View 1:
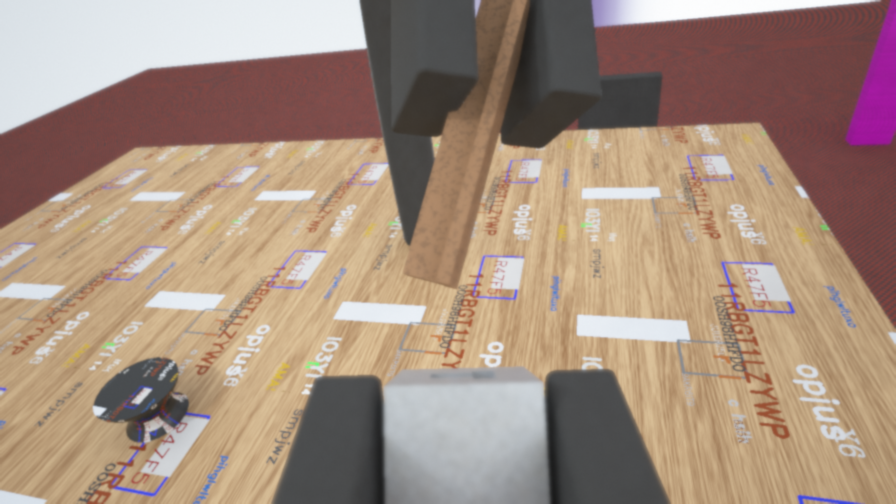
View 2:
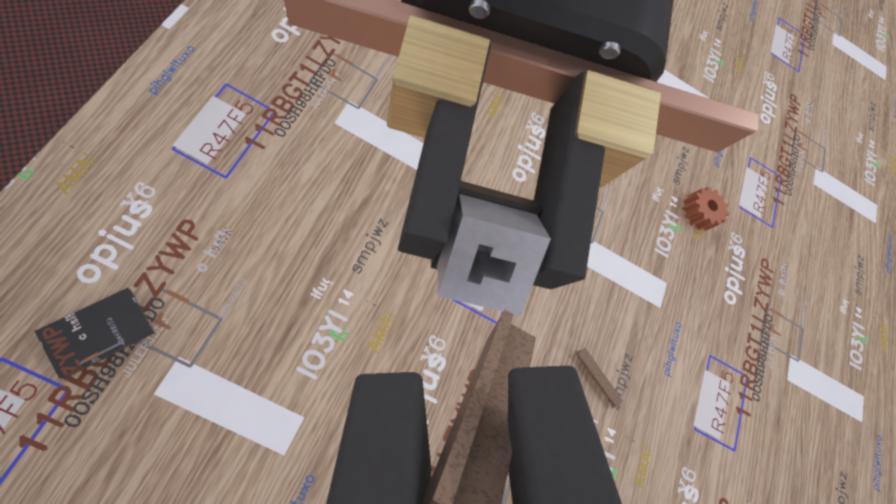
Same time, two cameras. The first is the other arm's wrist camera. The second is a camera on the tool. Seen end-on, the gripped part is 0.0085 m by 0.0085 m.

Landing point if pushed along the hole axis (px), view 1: (431, 370)
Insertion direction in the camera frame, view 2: [-0.02, -0.38, 0.93]

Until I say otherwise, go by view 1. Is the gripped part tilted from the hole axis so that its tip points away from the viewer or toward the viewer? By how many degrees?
Away, 0.4 degrees
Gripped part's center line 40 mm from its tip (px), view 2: (472, 469)
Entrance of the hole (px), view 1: (462, 375)

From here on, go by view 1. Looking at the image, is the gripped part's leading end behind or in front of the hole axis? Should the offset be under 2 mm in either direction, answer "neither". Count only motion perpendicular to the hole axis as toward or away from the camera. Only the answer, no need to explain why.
Behind
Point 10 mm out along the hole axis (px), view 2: (498, 287)
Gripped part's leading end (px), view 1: (429, 280)
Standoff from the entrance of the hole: 15 mm
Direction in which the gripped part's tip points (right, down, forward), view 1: [-0.27, 0.96, -0.13]

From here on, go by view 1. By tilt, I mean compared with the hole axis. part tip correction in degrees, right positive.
17.0

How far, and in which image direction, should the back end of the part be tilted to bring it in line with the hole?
17.0° to the left
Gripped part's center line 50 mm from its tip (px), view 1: (503, 13)
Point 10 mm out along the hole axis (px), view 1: (460, 307)
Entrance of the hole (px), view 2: (493, 267)
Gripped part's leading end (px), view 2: (513, 334)

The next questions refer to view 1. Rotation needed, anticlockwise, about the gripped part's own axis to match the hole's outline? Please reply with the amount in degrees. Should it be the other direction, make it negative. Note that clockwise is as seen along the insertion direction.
8.5

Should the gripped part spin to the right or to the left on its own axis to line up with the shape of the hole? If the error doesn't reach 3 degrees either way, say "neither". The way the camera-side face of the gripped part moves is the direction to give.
Right
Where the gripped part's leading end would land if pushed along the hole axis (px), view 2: (504, 300)
